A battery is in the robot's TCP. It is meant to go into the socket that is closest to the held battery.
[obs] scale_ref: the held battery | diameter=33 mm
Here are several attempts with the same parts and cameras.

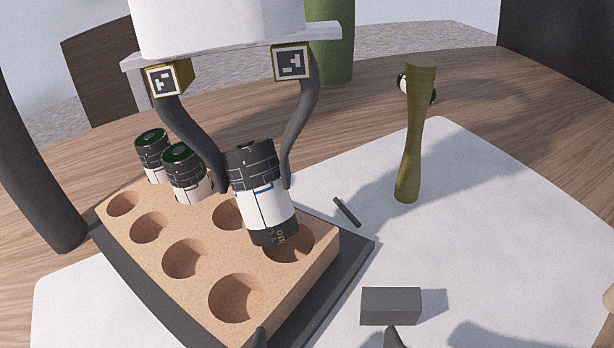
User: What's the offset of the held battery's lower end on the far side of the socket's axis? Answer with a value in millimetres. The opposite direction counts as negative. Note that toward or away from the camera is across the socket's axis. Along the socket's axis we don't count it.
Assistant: 1.6
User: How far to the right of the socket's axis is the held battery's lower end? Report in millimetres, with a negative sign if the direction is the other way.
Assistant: -6.8
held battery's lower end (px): [275, 234]
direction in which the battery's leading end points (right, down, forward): [0.28, 0.93, 0.22]

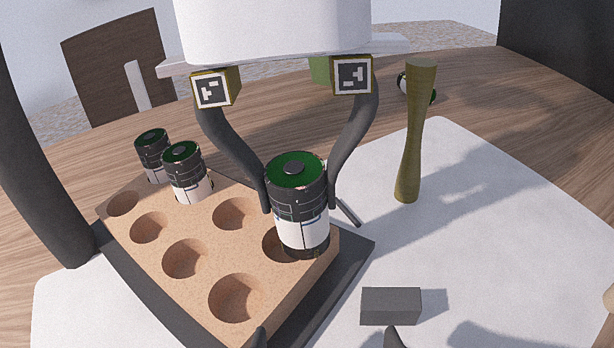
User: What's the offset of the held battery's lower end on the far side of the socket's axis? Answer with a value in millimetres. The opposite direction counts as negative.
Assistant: -1.9
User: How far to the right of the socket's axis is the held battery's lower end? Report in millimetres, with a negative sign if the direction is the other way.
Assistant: 11.7
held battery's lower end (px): [305, 240]
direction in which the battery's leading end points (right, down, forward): [0.10, 0.76, 0.64]
